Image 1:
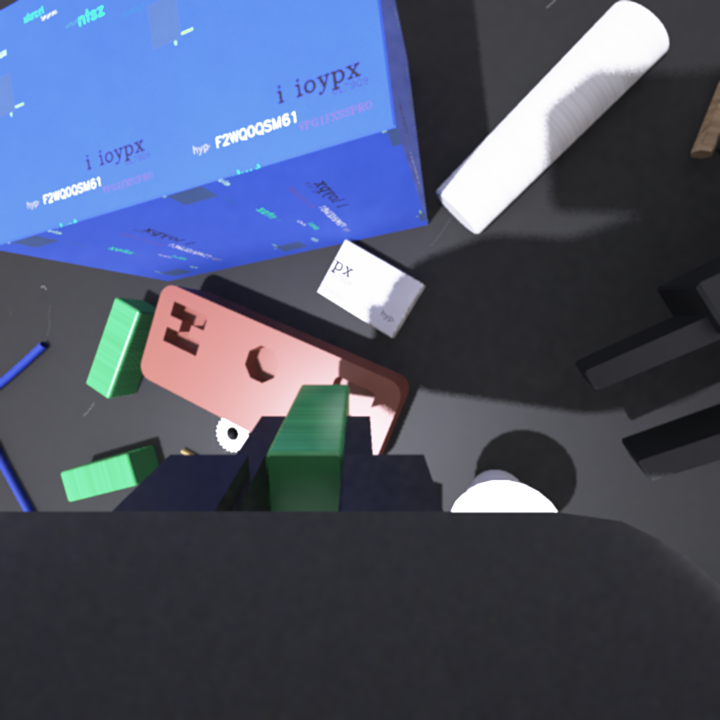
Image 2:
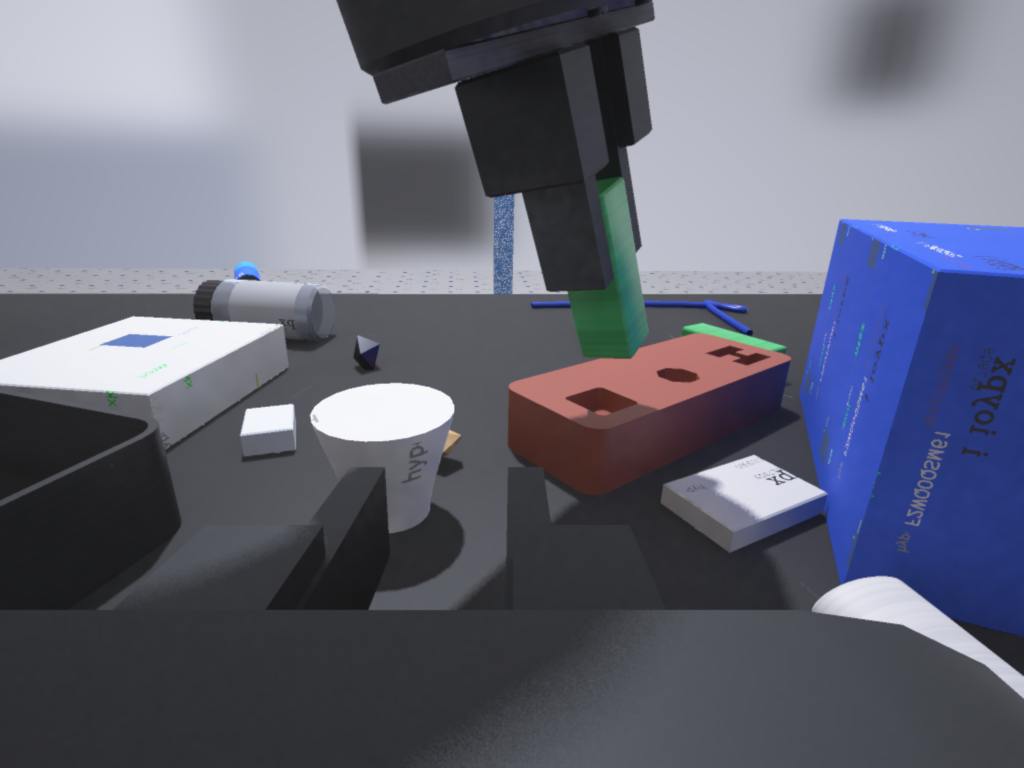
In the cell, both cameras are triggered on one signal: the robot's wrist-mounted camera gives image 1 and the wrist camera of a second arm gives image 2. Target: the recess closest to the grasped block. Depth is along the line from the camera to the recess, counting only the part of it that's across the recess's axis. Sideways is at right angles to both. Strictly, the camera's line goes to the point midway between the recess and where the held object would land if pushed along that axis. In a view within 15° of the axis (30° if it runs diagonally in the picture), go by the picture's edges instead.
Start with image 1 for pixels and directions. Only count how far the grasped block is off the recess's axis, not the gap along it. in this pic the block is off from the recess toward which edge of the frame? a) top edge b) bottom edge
a

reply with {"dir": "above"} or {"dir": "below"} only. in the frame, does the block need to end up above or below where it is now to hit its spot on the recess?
{"dir": "below"}

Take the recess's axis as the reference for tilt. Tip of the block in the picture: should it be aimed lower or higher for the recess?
lower

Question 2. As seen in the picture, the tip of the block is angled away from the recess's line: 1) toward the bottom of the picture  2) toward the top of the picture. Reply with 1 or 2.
2

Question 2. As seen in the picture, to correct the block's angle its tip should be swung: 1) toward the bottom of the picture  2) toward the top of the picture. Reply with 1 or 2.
1

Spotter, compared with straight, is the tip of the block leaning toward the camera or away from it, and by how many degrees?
Away from the camera, 9°

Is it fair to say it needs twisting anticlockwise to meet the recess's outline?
No

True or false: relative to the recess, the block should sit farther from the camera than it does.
False

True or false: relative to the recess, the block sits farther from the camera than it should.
True

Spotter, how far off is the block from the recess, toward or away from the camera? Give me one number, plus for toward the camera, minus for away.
-1 mm
